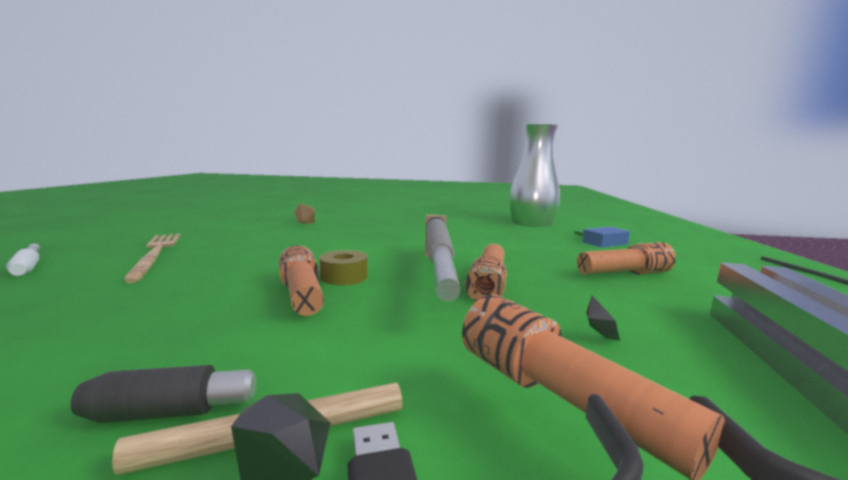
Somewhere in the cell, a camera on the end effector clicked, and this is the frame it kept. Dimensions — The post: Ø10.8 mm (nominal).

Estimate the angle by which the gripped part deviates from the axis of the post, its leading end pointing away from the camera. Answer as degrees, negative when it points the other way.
-12
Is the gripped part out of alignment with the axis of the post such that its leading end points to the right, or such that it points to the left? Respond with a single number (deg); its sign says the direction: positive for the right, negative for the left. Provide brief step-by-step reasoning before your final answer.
Leading end at (485, 324)
50 mm back along its center line: (622, 400)
If it were straight, that would be at (520, 421)
The difference has a component of 111.5 px to the right
At about 4.19 px/mm, that's 111.5 / 4.19 = 26.6 mm
Its back end leans asin(26.6 / 50) = 32° that way, so its leading end points to the left
So: -32
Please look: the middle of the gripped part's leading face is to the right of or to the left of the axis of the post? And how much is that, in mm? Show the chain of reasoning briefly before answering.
Leading end at (485, 324), post at (448, 289)
Gap along the axis ≈ 35.2 mm
Pushed straight on, it lands at (472, 288)
Its miss has a component of 23.8 px to the right
Scale that way ≈ 2.25 px/mm
Offset = 23.8 / 2.25 = 10.6 mm
So: Right, 10.6 mm
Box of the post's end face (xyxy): [436, 278, 460, 301]
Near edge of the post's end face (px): (444, 278)
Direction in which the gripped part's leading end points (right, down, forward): [-0.57, -0.21, 0.80]
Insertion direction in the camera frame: [-0.01, -0.24, 0.97]
